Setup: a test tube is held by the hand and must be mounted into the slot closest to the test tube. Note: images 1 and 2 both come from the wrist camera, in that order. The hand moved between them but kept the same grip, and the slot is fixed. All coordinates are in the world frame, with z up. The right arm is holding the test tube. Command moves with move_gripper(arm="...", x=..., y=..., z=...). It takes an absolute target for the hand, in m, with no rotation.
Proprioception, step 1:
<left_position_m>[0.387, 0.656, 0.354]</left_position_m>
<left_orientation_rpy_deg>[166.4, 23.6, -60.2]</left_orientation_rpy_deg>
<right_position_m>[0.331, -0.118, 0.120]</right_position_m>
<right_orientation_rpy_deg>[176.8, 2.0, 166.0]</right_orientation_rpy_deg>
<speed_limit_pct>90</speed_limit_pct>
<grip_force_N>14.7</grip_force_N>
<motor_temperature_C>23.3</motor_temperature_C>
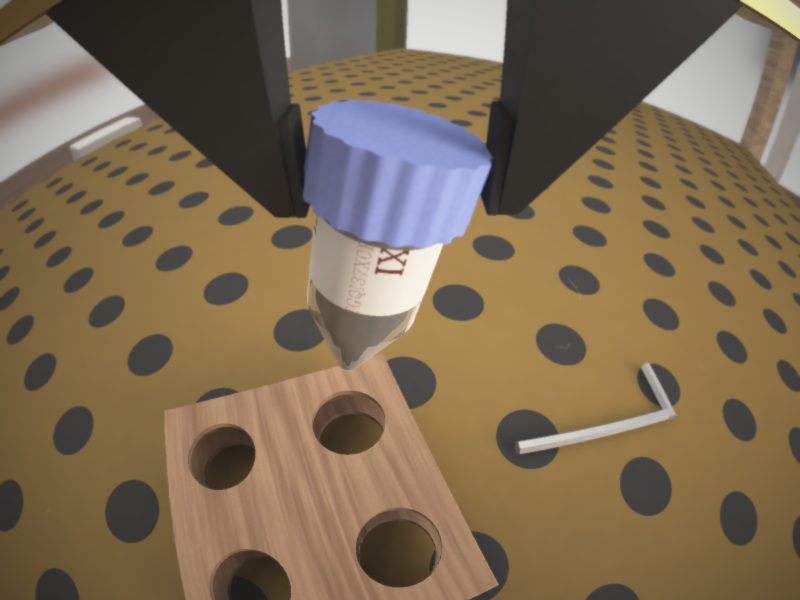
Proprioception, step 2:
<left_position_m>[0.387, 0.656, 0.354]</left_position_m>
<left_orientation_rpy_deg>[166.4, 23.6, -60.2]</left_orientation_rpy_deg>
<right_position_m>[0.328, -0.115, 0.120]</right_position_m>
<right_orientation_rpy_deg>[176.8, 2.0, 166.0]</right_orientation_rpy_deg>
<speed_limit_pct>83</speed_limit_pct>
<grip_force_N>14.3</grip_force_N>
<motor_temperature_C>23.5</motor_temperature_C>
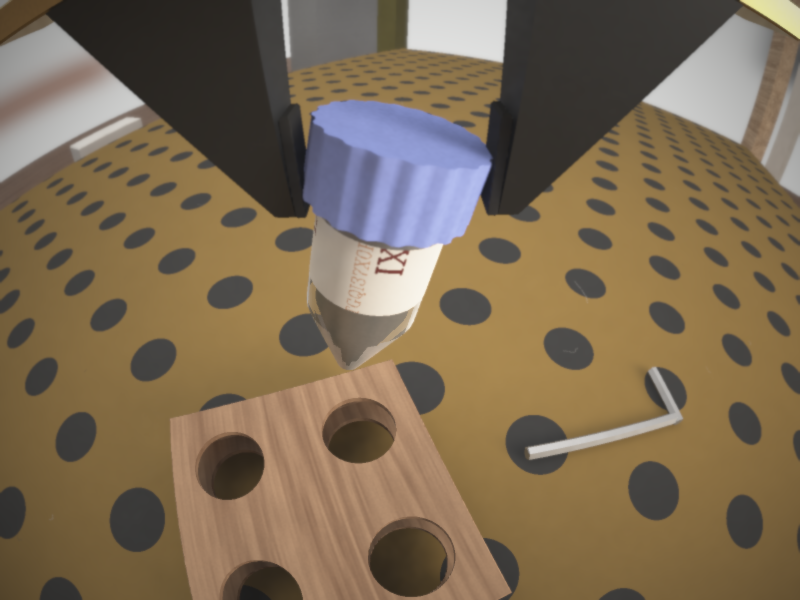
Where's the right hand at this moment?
[0.328, -0.115, 0.120]

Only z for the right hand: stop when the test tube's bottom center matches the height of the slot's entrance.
move_gripper(arm="right", x=0.328, y=-0.115, z=0.086)
